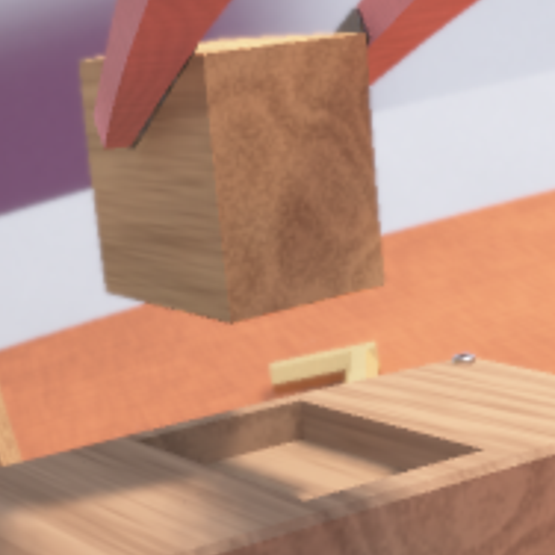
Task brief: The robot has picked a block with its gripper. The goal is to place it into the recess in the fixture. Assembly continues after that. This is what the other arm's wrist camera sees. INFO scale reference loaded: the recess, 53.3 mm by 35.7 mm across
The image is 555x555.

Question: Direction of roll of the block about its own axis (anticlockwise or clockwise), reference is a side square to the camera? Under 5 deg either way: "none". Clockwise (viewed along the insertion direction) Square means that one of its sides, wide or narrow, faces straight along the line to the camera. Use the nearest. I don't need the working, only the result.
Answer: Anticlockwise
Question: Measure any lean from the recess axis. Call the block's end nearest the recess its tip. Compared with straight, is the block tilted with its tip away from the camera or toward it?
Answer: It's tilted with its tip away from the camera.
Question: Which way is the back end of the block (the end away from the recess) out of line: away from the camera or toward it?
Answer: Toward it
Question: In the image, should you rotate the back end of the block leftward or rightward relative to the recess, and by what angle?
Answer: Rightward, 3°
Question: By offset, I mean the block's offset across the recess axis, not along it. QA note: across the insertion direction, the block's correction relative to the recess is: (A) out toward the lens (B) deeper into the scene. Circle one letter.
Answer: A
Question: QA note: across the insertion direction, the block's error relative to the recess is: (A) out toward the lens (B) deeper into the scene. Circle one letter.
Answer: B
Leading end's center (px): (238, 289)
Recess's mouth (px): (302, 444)
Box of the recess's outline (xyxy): [135, 400, 485, 500]
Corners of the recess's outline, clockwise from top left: (135, 440), (300, 400), (485, 449), (304, 500)
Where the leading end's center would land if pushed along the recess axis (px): (248, 427)
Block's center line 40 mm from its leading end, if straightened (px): (228, 56)
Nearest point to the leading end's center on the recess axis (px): (292, 299)
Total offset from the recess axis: 17 mm
